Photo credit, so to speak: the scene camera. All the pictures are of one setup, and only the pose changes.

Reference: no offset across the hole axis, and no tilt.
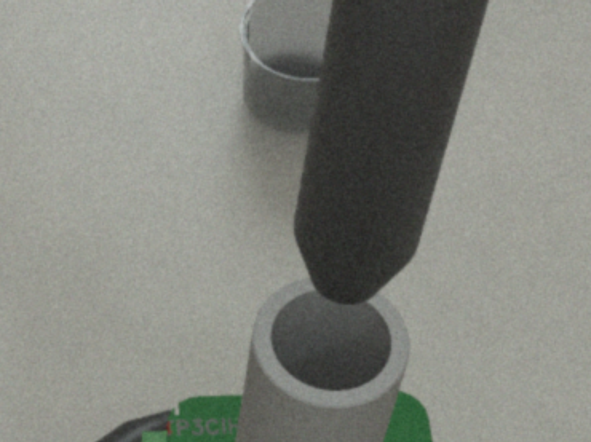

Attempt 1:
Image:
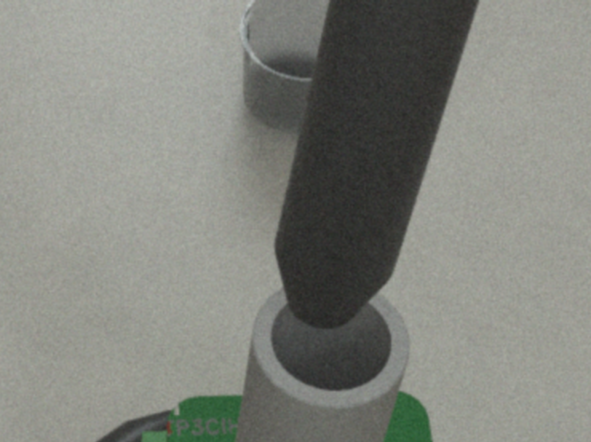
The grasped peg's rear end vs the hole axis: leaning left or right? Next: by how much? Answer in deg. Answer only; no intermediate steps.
2.0° right
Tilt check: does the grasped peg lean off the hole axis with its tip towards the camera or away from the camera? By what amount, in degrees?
7.6° towards
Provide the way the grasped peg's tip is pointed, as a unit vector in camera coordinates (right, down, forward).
[-0.10, 0.58, 0.81]
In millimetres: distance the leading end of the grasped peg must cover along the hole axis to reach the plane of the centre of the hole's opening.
12 mm

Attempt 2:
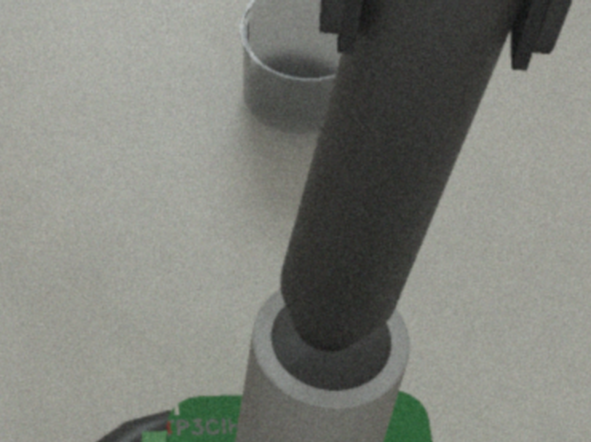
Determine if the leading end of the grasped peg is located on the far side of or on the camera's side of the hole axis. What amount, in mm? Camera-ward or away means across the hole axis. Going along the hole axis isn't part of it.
1 mm to the far side
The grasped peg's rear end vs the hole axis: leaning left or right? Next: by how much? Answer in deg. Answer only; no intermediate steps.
3.3° right
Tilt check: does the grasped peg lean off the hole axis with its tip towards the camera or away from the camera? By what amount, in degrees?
4.1° away
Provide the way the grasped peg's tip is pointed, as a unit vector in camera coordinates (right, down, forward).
[-0.07, 0.40, 0.91]
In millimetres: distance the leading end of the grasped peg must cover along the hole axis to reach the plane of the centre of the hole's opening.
4 mm

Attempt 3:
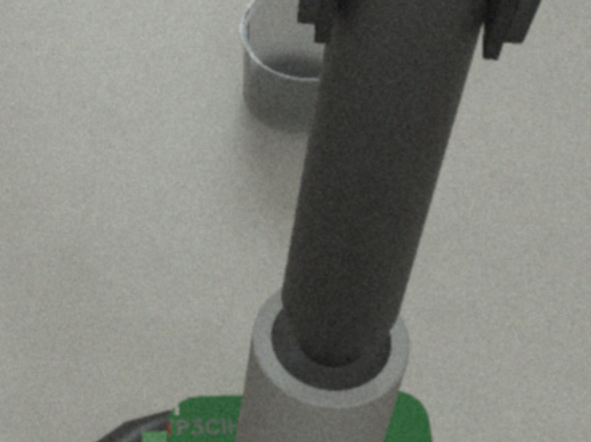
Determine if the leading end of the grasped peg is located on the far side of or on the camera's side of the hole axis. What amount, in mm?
0 mm
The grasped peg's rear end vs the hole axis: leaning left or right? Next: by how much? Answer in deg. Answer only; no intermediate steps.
0.0°
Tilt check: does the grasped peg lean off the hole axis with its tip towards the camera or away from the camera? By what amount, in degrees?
0.0°
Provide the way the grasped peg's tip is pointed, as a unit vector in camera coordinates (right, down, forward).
[-0.03, 0.48, 0.88]
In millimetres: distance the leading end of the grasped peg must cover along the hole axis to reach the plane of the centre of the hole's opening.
1 mm
